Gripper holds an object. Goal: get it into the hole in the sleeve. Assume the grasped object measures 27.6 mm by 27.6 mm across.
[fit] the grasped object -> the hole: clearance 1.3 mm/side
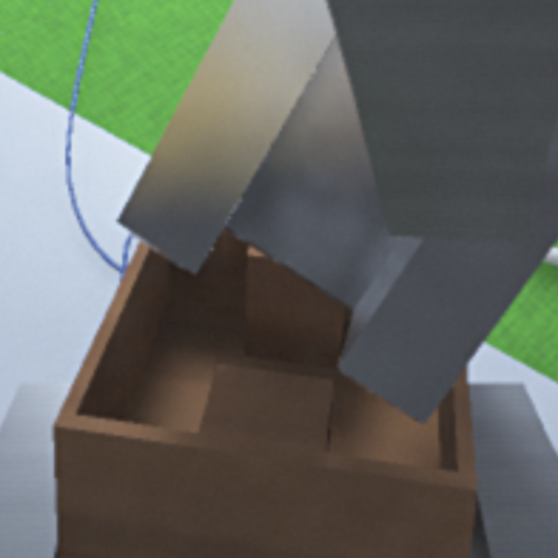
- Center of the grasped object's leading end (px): (299, 238)
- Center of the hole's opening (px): (286, 311)
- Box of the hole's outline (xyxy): [83, 205, 456, 466]
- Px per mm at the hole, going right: 10.7
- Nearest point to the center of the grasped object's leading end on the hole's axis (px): (289, 237)
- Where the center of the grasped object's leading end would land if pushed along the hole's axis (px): (296, 312)

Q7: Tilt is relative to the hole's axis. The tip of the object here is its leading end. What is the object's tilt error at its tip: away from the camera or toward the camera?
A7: The tip is off by 1.5° away from the camera.

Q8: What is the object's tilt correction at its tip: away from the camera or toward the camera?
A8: The tip needs 1.5° toward the camera.

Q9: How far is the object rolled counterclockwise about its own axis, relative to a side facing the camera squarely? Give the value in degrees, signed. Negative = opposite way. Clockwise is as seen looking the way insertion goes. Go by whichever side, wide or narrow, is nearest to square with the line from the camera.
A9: 4.4

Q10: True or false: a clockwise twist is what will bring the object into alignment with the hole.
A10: False

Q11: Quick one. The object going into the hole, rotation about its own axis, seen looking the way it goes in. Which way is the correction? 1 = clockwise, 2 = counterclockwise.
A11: 2
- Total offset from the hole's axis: 0.9 mm
